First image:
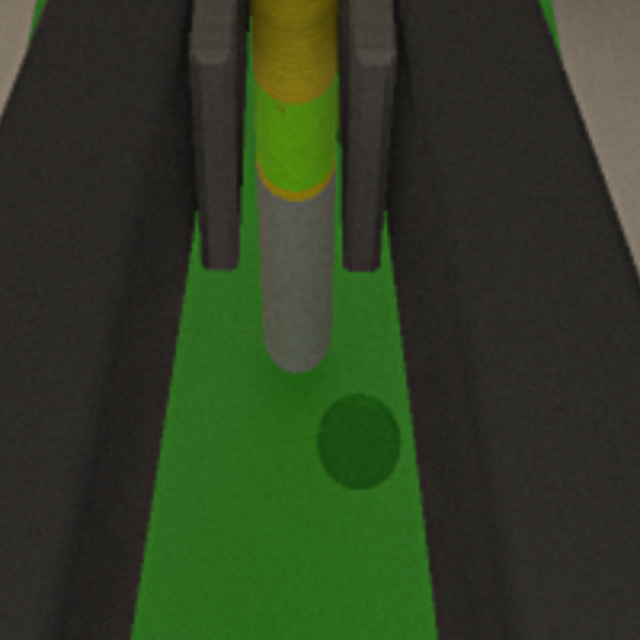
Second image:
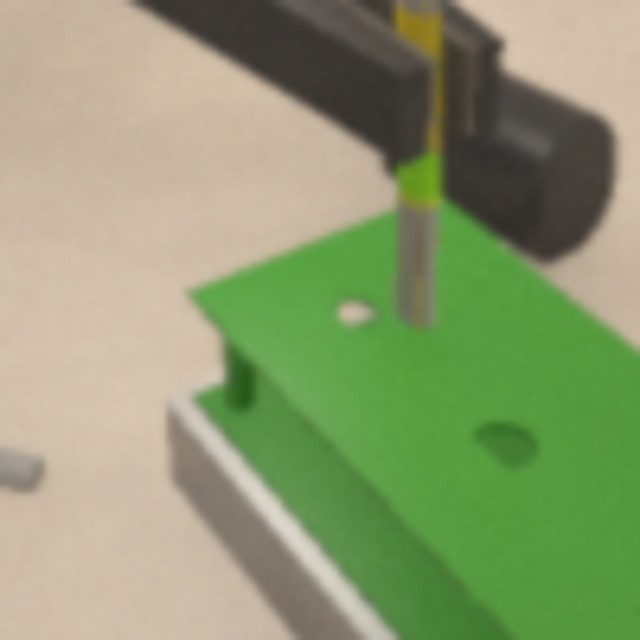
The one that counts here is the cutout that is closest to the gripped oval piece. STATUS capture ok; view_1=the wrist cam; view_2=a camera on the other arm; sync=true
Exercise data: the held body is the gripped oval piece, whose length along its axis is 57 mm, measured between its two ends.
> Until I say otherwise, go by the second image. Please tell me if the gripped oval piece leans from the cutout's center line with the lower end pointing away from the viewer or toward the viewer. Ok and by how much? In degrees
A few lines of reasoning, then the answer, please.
Lower end at [414, 317]
50 mm back along its center line: [420, 6]
If it were straight, that would be at [426, 14]
The difference has a component of 7.9 px away from the viewer
At about 3.51 px/mm, that's 7.9 / 3.51 = 2.3 mm
Its top leans asin(2.3 / 50) = 3° that way, so its lower end points toward the viewer
So: toward, 3°
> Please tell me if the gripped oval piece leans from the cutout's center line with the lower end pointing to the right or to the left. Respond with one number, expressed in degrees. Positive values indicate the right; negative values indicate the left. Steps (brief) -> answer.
Lower end at [414, 317]
50 mm back along its center line: [420, 6]
If it were straight, that would be at [426, 14]
The difference has a component of 6.1 px to the left
At about 7.64 px/mm, that's 6.1 / 7.64 = 0.8 mm
Its top leans asin(0.8 / 50) = 1° that way, so its lower end points to the right
So: 1
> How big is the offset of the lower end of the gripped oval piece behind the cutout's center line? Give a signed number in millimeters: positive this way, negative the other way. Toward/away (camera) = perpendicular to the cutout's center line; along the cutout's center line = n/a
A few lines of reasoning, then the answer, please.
The second image: lower end at [414, 317], cutout at [359, 312]
The first image: lower end at [297, 334], cutout at [358, 441]
Let g be the gap along the axis, d the offset away from the second image's camera, and s the offset to the right in the second image
s ≈ 8.2 mm
In the second image it looks -0.5 mm out along the axis: 0.78 g + 0.63 d - 0.01 s = -0.5
In the first image it looks 7.4 mm out along the axis: 0.51 g - 0.72 d + 0.46 s = 7.4
Solving: g = 2.2 mm, d = -3.4 mm
So: -3.4
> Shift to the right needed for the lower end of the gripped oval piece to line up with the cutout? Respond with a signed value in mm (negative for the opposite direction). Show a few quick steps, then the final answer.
Lower end at [414, 317], cutout at [359, 312]
Gap along the axis ≈ 2.3 mm
Pushed straight in, it lands at [414, 329]
Its miss has a component of 55.7 px to the right
Scale that way ≈ 6.78 px/mm
Offset = 55.7 / 6.78 = 8.2 mm
So: -8.2
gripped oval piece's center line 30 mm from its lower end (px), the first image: [295, 54]
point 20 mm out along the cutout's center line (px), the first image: [373, 272]
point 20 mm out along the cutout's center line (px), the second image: [360, 201]
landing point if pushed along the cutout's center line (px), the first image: [297, 352]
